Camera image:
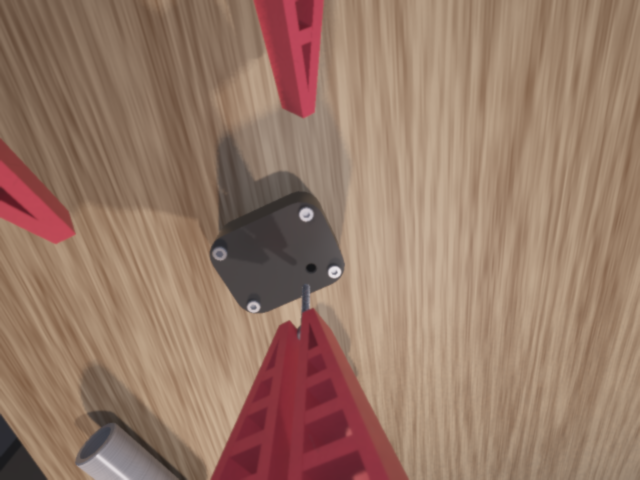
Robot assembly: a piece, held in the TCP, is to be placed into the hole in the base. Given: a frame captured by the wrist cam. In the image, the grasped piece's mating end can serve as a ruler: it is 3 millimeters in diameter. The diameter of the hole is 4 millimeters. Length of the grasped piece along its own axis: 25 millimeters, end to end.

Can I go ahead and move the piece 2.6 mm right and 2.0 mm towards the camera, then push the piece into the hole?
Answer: No. Tilt the piece's rear end 3.4° right and 4.6° towards the camera, pivoting on its tip. Then make that move, and push it straight in.
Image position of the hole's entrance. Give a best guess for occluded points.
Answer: (311, 268)
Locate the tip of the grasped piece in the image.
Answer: (306, 287)
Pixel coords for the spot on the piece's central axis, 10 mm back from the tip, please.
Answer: (305, 304)
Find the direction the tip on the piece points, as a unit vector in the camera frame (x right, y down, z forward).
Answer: [-0.02, -0.45, 0.89]
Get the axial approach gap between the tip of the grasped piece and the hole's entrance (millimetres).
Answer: 10.9
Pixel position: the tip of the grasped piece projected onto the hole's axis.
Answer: (312, 281)
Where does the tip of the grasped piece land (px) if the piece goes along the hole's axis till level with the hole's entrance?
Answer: (305, 273)
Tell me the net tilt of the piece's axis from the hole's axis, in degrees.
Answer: 5.7
